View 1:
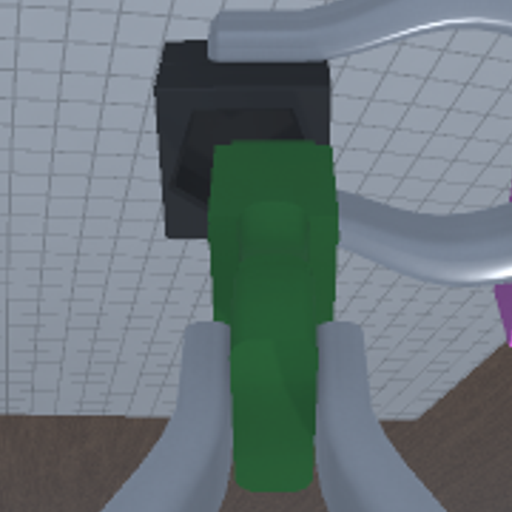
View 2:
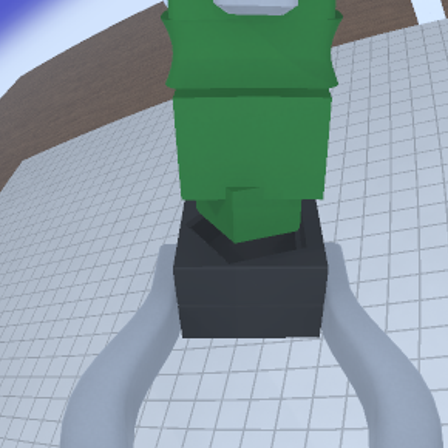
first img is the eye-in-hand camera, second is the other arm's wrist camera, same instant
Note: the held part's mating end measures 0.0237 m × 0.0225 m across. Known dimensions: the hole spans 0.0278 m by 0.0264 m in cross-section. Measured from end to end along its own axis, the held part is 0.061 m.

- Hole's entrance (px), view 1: (244, 167)
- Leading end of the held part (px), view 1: (273, 185)
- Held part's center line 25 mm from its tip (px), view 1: (273, 264)
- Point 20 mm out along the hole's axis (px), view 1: (241, 225)
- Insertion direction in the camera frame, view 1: [0.01, -0.70, 0.71]
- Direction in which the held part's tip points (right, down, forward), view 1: [0.01, -0.70, 0.72]
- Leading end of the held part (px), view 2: (252, 212)
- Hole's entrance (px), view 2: (250, 223)
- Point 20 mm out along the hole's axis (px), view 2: (249, 150)
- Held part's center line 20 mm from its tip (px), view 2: (252, 132)
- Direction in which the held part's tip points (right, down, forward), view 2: [0.01, 0.75, 0.66]
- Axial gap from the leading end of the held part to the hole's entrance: 7.2 mm
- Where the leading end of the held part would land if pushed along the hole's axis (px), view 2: (252, 237)
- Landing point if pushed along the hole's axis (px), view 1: (273, 165)

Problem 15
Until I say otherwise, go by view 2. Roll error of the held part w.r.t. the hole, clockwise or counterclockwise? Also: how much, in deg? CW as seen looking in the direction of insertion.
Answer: 0 degrees

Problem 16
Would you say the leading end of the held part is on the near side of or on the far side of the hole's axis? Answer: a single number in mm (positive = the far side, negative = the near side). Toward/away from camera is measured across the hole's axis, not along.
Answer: -5.6

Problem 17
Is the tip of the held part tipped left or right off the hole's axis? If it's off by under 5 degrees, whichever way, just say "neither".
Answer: neither

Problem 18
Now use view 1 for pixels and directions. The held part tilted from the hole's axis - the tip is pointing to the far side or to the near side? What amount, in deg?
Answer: 0 degrees

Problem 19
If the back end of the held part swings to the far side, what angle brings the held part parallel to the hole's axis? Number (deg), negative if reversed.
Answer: 0
